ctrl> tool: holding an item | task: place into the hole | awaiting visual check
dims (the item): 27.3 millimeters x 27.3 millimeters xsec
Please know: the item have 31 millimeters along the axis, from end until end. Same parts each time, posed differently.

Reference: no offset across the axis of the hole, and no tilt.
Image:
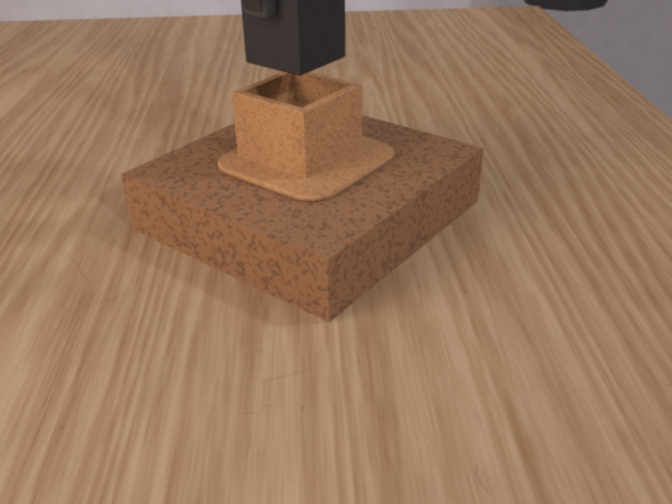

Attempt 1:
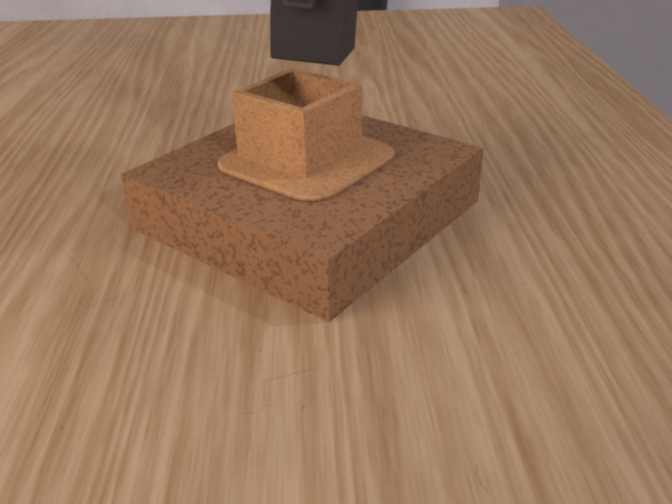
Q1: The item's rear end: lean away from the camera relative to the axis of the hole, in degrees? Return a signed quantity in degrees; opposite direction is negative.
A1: 3
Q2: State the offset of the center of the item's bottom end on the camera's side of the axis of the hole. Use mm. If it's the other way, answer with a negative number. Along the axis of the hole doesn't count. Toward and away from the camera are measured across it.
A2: -4
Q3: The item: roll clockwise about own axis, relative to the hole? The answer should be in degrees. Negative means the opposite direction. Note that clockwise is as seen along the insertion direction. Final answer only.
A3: -25
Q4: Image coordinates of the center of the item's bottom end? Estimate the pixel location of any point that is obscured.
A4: (313, 54)
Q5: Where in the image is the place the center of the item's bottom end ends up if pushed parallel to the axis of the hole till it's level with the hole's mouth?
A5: (314, 83)

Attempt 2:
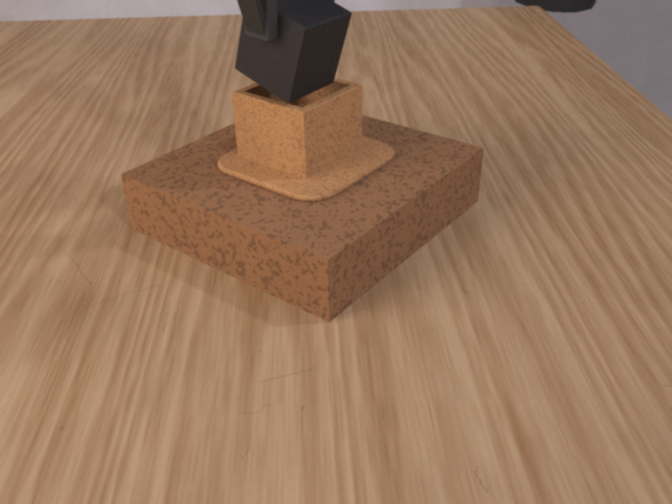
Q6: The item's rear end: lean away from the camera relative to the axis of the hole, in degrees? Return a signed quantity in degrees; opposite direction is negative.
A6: -12
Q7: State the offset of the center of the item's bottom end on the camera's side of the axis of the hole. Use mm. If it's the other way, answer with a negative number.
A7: 4
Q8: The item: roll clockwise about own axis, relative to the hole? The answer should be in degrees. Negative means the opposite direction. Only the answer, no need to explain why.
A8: -1
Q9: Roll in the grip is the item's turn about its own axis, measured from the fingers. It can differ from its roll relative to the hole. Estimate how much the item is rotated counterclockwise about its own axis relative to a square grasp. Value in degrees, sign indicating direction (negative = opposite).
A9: 0
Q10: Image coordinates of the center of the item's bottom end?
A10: (284, 77)
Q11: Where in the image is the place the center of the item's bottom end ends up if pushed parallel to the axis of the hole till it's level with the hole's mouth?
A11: (285, 92)

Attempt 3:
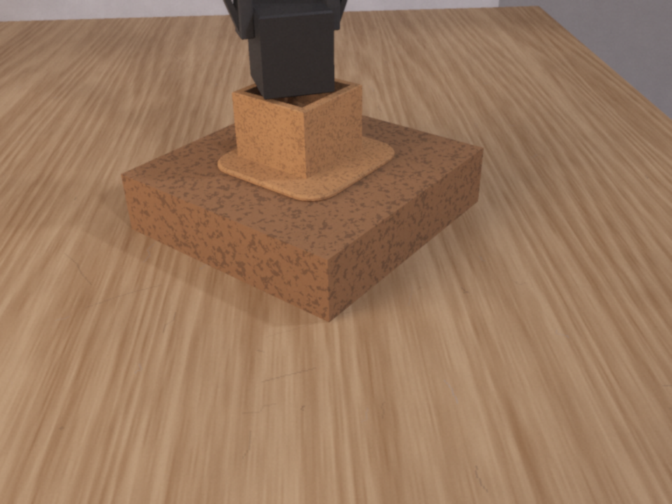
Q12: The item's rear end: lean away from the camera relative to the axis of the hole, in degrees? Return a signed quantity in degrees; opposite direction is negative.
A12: 0
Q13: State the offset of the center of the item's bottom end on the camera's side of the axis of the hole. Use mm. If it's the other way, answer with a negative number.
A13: 1
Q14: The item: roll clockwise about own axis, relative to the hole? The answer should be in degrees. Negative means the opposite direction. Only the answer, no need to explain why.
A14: 36
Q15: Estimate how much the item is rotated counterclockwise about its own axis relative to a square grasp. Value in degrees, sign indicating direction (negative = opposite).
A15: -1
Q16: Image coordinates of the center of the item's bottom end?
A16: (291, 84)
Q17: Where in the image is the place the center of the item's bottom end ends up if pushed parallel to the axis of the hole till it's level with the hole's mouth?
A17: (291, 89)

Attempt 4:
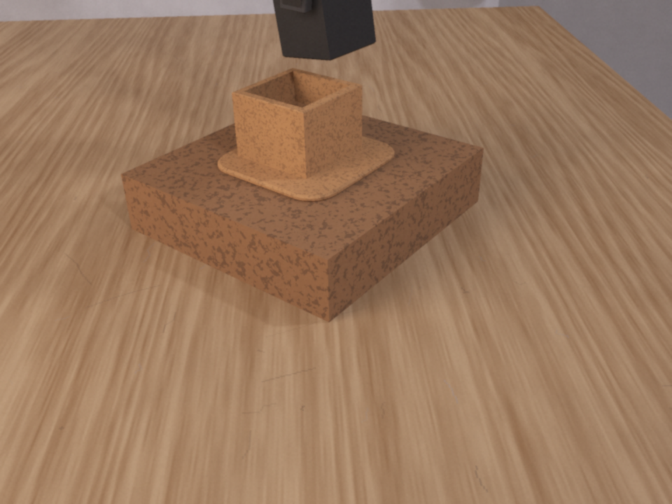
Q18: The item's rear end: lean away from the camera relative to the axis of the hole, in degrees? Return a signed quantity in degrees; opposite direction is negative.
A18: 5
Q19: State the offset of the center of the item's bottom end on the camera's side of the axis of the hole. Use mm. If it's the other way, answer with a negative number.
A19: -17
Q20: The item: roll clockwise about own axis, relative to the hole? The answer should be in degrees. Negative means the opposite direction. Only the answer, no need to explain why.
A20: 5
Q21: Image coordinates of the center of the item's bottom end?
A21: (329, 50)
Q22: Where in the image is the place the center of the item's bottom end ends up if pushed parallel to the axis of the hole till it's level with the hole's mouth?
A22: (329, 73)

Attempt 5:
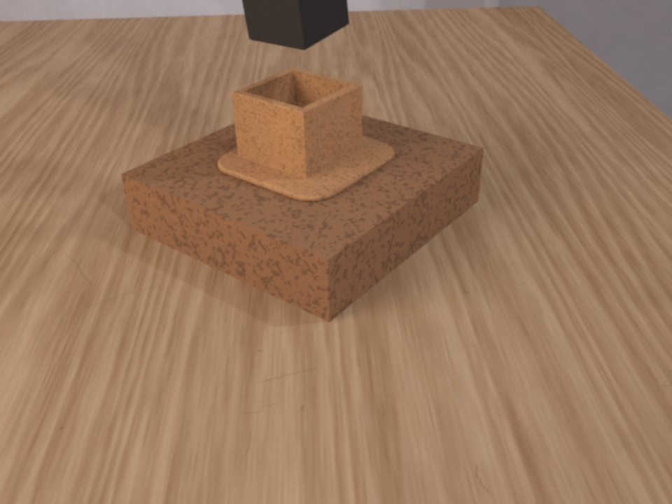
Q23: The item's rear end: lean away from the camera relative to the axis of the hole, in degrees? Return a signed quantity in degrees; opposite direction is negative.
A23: -4
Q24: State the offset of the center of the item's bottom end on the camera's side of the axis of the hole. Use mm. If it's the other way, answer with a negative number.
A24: -1
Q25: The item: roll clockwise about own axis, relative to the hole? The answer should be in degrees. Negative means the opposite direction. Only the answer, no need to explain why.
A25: -1
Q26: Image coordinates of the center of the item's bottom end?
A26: (299, 32)
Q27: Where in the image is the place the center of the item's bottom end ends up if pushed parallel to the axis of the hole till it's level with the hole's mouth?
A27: (301, 86)

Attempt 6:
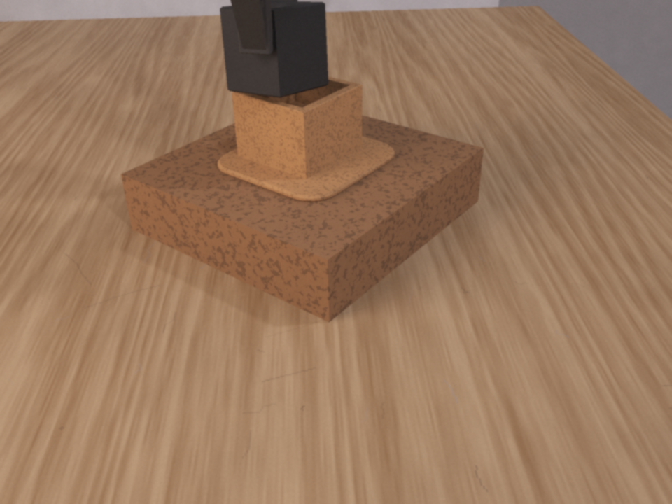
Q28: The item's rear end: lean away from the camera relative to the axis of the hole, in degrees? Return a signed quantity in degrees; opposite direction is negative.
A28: 9
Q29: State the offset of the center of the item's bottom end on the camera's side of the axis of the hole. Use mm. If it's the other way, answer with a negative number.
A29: 8
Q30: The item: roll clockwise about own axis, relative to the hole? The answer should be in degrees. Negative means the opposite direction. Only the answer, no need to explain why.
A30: 1
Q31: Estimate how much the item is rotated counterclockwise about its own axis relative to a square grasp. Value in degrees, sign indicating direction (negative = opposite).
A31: -28
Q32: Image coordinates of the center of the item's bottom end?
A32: (278, 88)
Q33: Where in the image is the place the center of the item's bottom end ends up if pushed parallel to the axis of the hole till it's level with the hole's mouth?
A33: (278, 96)

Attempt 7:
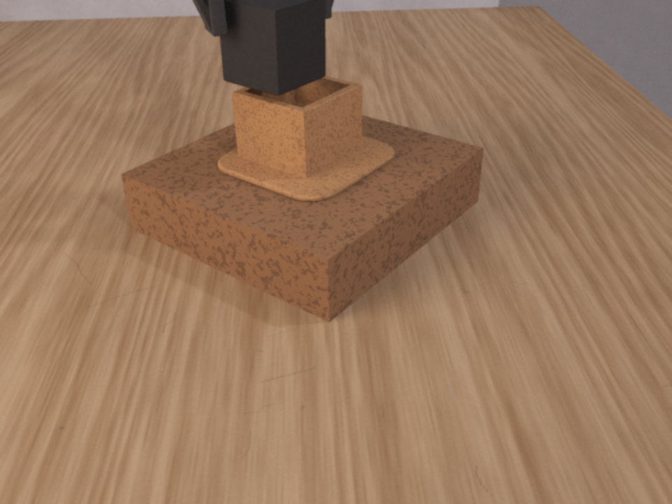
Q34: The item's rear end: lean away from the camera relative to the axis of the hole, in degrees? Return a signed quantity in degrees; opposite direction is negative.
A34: 1
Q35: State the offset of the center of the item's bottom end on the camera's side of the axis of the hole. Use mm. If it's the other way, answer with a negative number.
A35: 10
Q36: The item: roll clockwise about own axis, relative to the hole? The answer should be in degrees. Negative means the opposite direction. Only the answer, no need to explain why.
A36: 0
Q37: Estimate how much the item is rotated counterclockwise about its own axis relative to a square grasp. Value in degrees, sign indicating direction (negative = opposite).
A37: 28
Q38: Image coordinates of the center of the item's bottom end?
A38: (275, 79)
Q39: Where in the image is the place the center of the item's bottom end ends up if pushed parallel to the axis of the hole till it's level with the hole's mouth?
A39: (276, 97)
